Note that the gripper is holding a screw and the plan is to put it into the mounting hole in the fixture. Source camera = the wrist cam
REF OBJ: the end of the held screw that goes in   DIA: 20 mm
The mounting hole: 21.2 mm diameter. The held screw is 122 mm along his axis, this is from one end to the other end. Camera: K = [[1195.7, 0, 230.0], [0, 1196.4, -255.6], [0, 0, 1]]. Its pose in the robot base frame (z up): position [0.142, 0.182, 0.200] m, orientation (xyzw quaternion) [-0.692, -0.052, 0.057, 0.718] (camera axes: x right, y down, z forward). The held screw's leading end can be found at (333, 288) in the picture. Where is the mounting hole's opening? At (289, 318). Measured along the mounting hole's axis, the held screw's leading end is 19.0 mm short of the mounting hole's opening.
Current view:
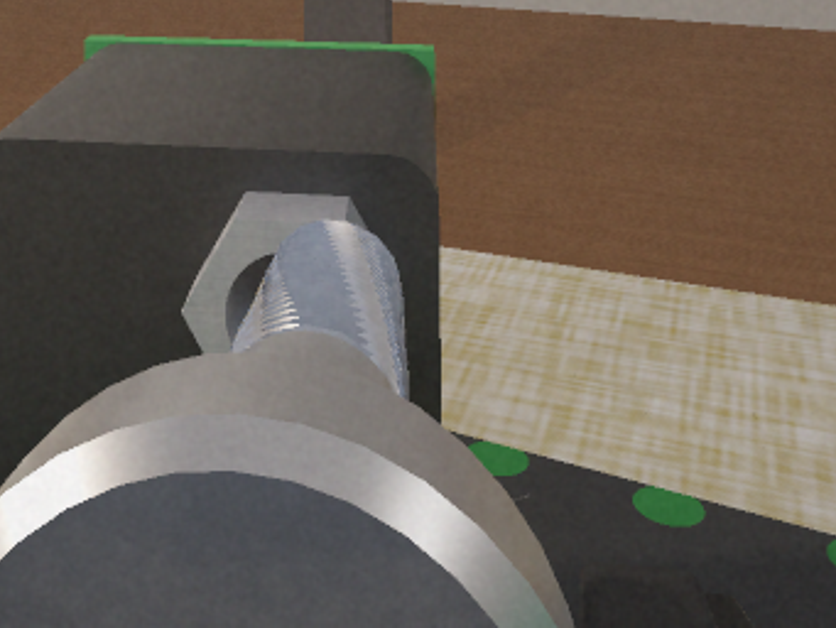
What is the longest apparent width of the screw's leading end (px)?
134 px
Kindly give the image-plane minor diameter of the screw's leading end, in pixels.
123 px
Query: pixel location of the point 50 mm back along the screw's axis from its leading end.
(314, 395)
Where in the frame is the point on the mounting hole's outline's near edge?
(302, 254)
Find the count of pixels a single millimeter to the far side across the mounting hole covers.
6.2
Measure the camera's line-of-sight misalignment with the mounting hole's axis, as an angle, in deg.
24.3°
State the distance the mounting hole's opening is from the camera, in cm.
21.5 cm
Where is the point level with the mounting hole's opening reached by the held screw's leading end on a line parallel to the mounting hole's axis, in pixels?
(341, 239)
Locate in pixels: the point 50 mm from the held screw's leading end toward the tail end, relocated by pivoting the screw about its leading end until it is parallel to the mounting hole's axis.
(301, 486)
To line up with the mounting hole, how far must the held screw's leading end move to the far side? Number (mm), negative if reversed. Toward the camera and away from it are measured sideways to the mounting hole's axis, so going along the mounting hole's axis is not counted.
+15
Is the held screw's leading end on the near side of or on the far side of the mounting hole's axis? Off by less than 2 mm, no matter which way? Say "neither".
near side
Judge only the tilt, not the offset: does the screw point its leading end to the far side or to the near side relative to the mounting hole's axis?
far side
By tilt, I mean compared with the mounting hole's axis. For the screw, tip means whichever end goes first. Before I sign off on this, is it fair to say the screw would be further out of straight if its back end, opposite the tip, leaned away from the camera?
No
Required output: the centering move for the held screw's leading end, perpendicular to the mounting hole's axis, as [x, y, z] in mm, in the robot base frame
[-8.5, 0.0, -13.1]
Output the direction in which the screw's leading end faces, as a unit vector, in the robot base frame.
[-0.03, 0.98, -0.18]
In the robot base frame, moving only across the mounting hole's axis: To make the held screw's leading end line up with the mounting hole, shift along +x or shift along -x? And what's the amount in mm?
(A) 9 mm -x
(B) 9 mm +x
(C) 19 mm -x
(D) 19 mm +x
A
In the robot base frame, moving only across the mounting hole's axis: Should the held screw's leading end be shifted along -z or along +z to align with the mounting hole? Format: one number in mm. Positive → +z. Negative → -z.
-13
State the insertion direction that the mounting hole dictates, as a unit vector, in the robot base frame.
[0.00, 1.00, 0.00]
